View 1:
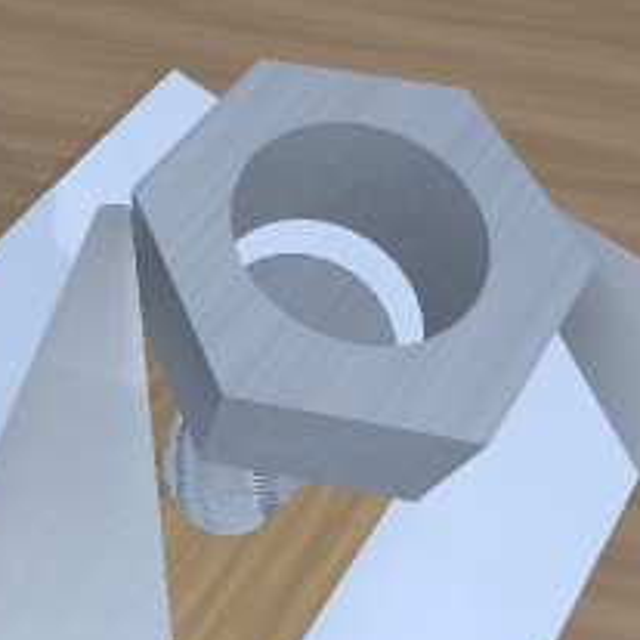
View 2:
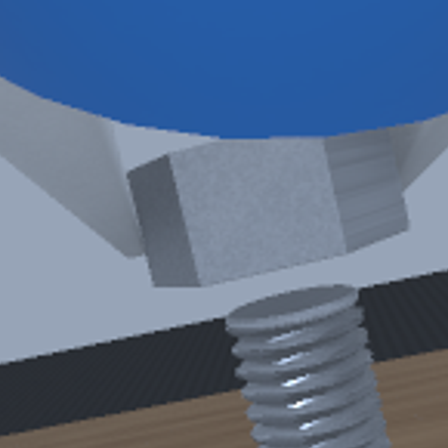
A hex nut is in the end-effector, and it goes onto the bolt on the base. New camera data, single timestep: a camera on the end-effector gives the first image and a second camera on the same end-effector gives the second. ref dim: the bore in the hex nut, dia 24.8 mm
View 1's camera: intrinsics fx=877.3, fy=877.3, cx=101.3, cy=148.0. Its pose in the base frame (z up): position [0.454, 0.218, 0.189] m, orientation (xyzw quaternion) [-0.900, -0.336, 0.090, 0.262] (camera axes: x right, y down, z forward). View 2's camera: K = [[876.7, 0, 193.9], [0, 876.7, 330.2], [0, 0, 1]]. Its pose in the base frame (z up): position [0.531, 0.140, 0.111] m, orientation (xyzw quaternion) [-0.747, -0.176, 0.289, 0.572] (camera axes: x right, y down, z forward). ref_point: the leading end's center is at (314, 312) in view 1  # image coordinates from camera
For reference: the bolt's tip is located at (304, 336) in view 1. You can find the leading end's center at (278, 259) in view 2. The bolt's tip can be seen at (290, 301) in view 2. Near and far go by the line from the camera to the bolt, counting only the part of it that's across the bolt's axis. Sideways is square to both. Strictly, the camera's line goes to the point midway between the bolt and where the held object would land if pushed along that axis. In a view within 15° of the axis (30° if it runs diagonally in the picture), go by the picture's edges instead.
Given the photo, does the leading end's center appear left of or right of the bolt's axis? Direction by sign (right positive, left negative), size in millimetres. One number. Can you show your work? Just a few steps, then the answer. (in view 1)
Leading end at (314, 312), bolt at (304, 336)
Gap along the axis ≈ 7.4 mm
Pushed straight on, it lands at (301, 335)
Its miss has a component of 3.2 px left
Scale that way ≈ 8.51 px/mm
Offset = 3.2 / 8.51 = 0.4 mm
=> -0.4
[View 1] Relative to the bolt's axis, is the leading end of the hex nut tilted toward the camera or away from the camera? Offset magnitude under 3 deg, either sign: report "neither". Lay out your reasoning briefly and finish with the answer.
Leading end at (314, 312)
20 mm back along its center line: (357, 226)
If it were straight, that would be at (360, 235)
The difference has a component of 6.3 px away from the camera
At about 8.84 px/mm, that's 6.3 / 8.84 = 0.7 mm
Its tail end leans asin(0.7 / 20) = 2° that way, so its leading end points toward the camera
=> neither
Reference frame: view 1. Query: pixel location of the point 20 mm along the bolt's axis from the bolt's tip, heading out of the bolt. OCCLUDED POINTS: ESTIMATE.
(344, 268)
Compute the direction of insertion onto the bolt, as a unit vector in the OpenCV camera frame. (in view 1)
[-0.01, 0.53, 0.85]
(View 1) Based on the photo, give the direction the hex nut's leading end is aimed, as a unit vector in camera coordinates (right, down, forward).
[-0.01, 0.57, 0.82]
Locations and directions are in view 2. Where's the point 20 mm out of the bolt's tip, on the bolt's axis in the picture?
(265, 186)
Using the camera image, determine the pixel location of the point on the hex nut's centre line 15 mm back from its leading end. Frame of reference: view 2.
(258, 172)
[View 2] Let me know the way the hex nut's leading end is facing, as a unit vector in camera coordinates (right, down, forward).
[0.24, 0.96, 0.13]
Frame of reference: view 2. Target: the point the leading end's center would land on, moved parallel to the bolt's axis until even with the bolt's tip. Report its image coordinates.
(288, 302)
